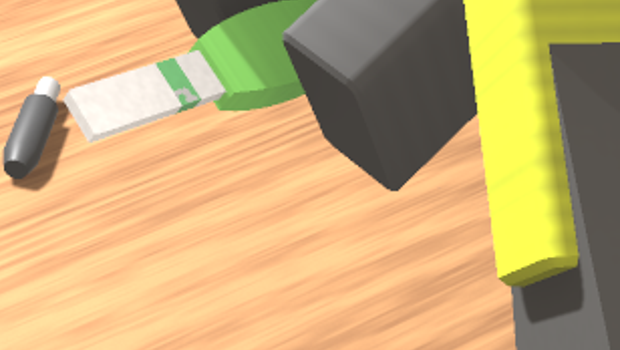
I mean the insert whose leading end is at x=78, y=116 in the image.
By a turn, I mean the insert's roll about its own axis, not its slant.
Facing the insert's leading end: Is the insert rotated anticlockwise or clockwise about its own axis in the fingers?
clockwise
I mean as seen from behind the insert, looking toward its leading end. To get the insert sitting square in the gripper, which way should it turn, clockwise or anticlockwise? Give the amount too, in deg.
clockwise, 23°
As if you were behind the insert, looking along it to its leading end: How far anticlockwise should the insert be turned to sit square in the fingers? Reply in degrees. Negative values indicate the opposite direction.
-23
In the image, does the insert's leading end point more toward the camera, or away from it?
toward
